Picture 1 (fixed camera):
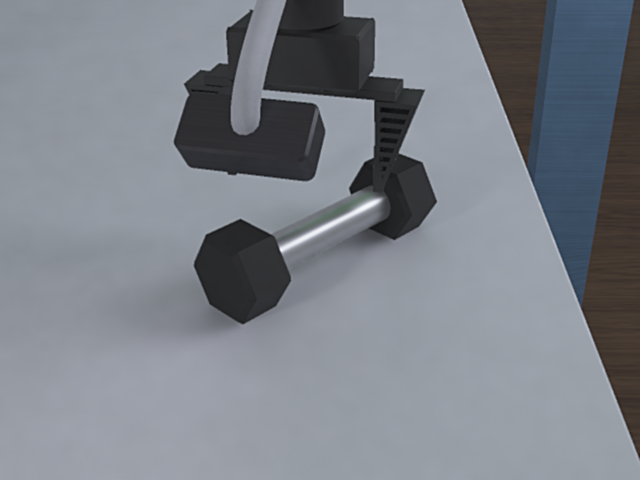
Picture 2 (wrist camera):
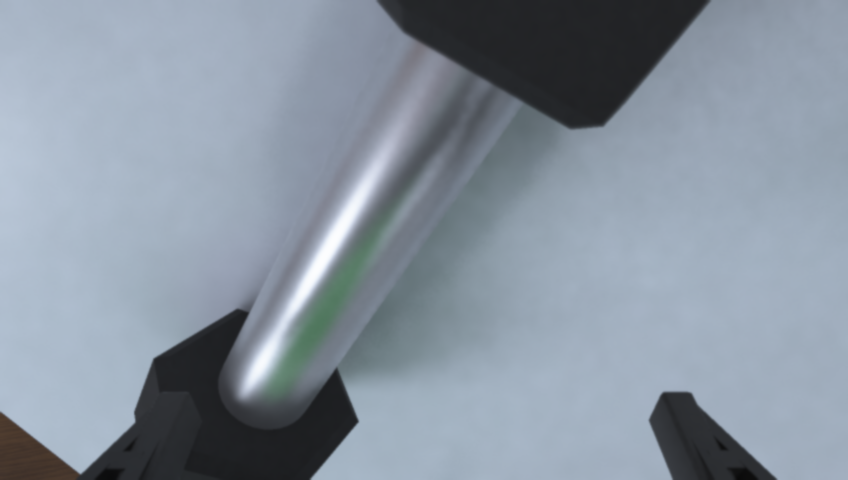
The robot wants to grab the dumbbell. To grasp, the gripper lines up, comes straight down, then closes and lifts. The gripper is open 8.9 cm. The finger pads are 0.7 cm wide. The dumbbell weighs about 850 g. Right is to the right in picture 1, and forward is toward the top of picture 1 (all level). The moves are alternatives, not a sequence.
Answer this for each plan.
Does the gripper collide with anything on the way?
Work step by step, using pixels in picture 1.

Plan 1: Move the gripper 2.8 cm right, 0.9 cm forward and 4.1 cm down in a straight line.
Path of the gripper's tip: [305, 180] to [348, 229]
Height above the table: 4.7 cm to 0.6 cm
After 2.7 cm, a finger hits the dumbbell at [404, 212].
Answer: Yes

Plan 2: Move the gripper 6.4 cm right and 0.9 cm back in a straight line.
Path of the gripper's tip: [305, 180] to [408, 186]
Height above the table: 4.7 cm to 4.7 cm
Nothing is in the way.
Answer: No

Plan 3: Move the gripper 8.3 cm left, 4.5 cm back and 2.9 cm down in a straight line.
Path of the gripper's tip: [305, 180] to [167, 259]
Height above the table: 4.7 cm to 1.7 cm
After 3.7 cm, a finger hits the dumbbell at [326, 215].
Answer: Yes
